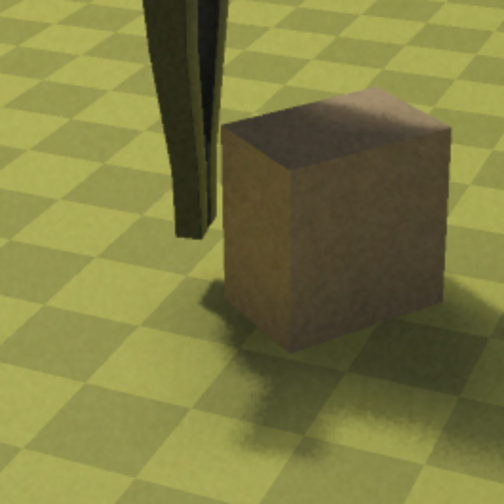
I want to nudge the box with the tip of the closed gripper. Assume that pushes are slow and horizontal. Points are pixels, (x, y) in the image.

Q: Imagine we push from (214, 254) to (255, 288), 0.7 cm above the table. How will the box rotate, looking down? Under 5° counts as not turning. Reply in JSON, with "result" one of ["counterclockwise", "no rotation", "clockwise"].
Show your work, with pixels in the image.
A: In the image, it goes mostly right.
The center of mass is at (334, 215). Projected to the push's height, it's at (333, 282).
The push's line passes below the center of mass.
Pushing right, below the center of mass, turns it counterclockwise.
Answer: {"result": "counterclockwise"}
